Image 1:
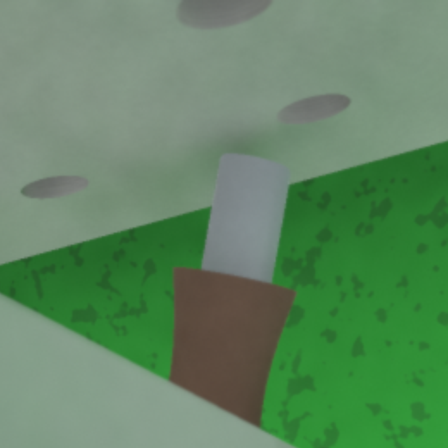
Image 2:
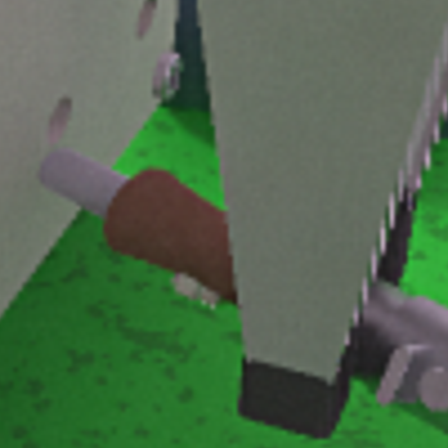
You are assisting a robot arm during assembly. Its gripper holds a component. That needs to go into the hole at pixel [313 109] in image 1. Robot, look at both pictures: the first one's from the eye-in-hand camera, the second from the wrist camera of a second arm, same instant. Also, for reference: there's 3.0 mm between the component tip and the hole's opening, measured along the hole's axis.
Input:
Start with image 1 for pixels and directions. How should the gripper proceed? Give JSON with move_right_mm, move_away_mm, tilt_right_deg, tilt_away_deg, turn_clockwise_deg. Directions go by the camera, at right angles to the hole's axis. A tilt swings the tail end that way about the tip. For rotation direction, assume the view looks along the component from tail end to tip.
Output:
{"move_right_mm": 6.8, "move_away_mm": -3.8, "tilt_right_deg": 20, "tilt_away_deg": -6, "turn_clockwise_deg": -24}
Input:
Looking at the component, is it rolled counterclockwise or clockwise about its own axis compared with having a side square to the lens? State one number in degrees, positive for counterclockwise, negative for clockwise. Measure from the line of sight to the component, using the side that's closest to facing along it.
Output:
2.1
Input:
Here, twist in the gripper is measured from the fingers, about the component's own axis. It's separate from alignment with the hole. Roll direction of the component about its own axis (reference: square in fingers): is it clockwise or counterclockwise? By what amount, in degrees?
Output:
clockwise, 26.4°
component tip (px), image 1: (256, 162)
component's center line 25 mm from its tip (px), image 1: (216, 393)
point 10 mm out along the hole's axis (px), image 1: (330, 204)
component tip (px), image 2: (58, 168)
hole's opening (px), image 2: (59, 120)
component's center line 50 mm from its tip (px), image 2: (418, 355)
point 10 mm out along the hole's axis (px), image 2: (138, 139)
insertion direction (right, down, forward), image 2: [-0.92, -0.25, 0.31]
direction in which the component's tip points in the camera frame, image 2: [-0.72, -0.41, 0.56]
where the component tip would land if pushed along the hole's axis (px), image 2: (34, 162)
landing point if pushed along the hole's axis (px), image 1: (251, 135)
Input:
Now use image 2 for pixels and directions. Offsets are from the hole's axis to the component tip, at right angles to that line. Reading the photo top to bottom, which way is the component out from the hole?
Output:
Toward the bottom
